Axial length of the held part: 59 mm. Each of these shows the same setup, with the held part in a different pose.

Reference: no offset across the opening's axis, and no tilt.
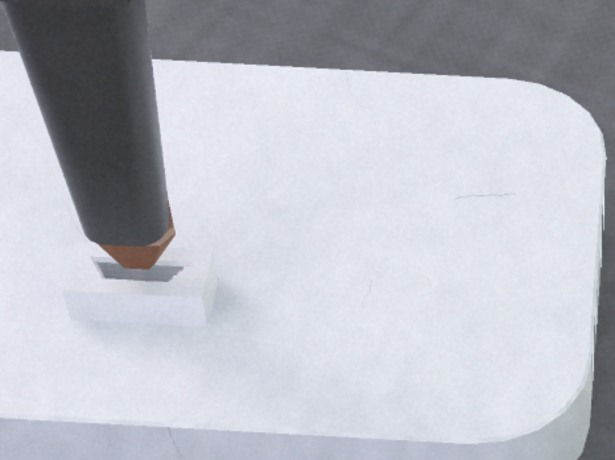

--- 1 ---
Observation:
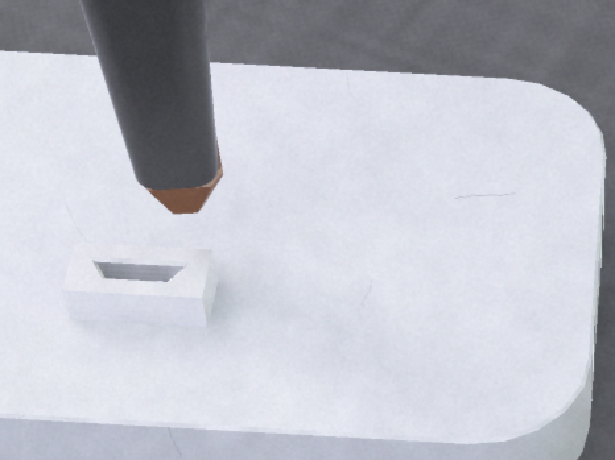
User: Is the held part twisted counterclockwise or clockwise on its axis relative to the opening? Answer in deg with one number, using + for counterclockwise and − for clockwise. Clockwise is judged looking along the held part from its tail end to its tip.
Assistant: 9.0
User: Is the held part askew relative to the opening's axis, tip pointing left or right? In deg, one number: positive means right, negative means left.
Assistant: 0.0
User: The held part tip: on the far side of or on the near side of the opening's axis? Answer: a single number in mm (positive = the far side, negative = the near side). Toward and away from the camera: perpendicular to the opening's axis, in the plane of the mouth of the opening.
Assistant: 5.1
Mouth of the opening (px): (137, 269)
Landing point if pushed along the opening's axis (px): (187, 220)
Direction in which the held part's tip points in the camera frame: [-0.03, 0.59, 0.80]

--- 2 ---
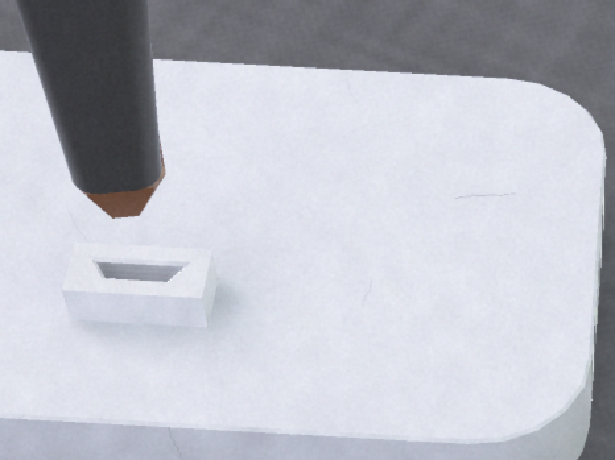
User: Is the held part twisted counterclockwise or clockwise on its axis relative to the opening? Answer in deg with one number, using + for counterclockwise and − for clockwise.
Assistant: 13.7
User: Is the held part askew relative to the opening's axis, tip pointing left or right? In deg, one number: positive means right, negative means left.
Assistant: -1.3
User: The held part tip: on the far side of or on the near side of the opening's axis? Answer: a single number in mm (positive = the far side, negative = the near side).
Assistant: -4.1
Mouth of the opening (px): (137, 269)
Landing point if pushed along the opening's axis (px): (145, 300)
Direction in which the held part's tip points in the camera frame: [-0.06, 0.58, 0.81]

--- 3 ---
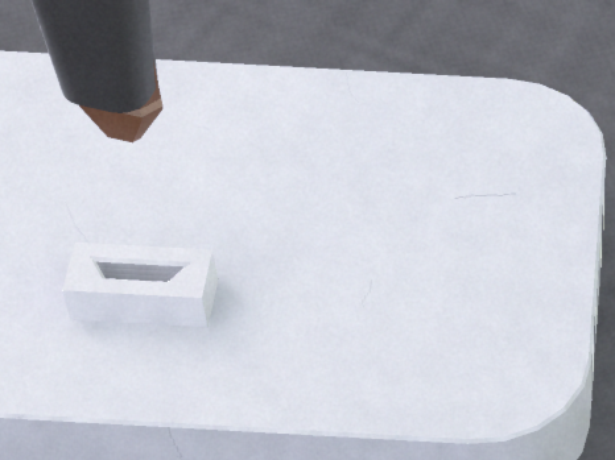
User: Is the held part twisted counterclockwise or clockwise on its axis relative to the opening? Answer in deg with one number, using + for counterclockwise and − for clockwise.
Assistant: -12.5
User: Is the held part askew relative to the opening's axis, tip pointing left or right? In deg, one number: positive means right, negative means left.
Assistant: -0.1
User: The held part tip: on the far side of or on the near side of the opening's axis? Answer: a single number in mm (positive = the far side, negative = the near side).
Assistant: -2.7
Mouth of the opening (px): (137, 269)
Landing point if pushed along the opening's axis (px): (155, 287)
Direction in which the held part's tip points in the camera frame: [-0.03, 0.60, 0.80]

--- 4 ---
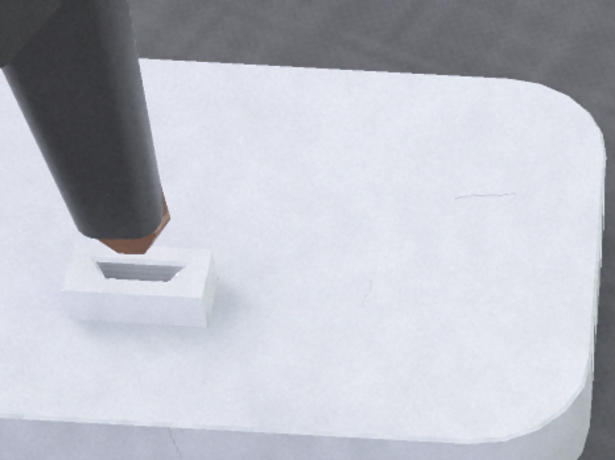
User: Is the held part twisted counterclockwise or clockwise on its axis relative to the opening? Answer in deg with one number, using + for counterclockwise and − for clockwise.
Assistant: 3.7
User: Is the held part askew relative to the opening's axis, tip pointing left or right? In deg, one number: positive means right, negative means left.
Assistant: 2.7
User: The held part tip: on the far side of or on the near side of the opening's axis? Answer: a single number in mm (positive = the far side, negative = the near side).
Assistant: -4.1
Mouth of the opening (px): (137, 269)
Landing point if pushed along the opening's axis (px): (144, 301)
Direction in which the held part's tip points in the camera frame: [-0.02, 0.48, 0.88]

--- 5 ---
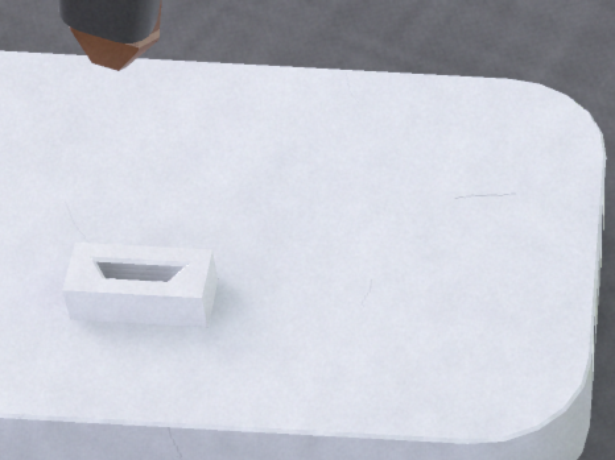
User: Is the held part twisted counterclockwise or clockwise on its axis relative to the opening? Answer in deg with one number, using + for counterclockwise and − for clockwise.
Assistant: -7.0
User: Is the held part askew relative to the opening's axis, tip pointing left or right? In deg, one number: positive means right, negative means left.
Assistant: -10.5
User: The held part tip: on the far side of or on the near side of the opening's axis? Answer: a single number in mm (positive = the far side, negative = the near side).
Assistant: -0.7
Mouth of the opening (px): (137, 269)
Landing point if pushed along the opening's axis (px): (153, 271)
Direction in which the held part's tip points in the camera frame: [-0.23, 0.55, 0.80]

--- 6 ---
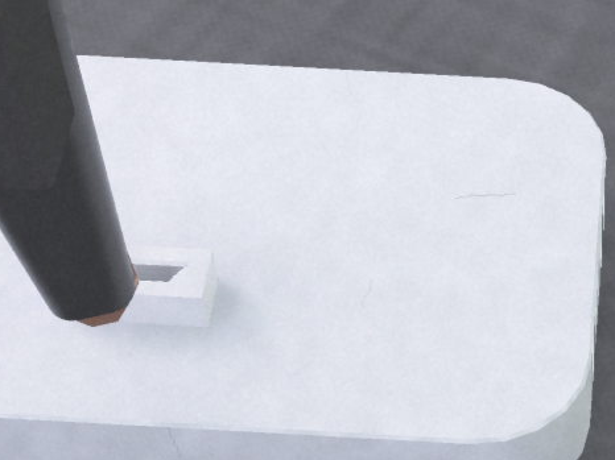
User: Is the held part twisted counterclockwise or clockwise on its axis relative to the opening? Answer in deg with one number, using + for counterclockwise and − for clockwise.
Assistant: 18.1
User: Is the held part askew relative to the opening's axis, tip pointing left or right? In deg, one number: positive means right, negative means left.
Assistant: 4.2
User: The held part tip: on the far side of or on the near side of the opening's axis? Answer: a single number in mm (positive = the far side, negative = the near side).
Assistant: -8.9
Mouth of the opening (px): (137, 269)
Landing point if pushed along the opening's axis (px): (111, 347)
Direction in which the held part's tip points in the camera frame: [-0.02, 0.42, 0.91]
